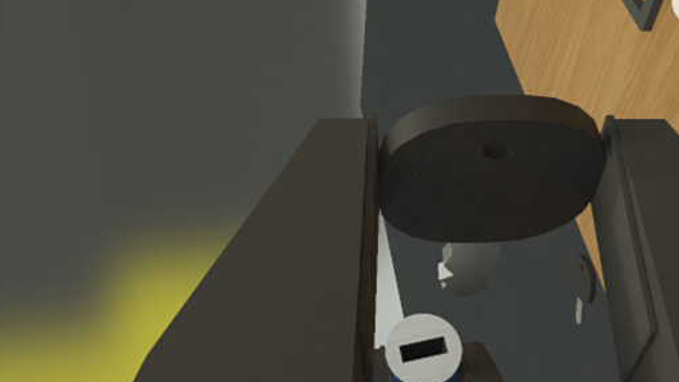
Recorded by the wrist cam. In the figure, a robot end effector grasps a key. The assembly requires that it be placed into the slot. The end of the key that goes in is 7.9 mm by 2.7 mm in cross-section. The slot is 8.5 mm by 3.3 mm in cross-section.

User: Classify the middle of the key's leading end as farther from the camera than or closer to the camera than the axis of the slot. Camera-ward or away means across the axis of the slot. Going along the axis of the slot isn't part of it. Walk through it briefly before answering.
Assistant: Tip at [459, 288], slot at [423, 349]
Gap along the axis ≈ 22.3 mm
Pushed straight in, it lands at [453, 343]
Its miss has a component of 8.7 px farther from the camera
Scale that way ≈ 5.24 px/mm
Offset = 8.7 / 5.24 = 1.7 mm
Answer: Farther
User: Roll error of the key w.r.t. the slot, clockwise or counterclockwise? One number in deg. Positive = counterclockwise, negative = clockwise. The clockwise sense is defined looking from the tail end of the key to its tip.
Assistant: -10
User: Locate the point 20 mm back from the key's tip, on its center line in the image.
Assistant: [475, 225]
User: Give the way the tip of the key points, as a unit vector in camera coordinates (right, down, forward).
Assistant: [-0.06, 0.60, 0.80]
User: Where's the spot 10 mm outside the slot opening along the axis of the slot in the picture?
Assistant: [424, 326]
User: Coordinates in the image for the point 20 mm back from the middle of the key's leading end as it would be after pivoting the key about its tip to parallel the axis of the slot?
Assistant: [467, 224]
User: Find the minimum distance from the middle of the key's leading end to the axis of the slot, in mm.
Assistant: 5.6
